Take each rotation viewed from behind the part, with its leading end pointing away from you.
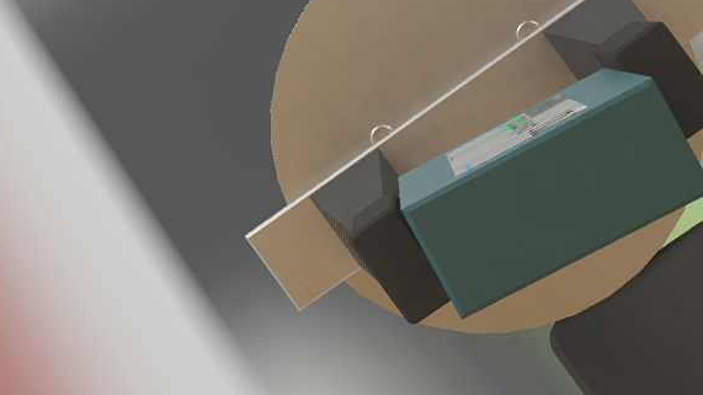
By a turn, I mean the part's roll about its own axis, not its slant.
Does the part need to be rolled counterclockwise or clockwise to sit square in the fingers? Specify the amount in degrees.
Clockwise, 7°
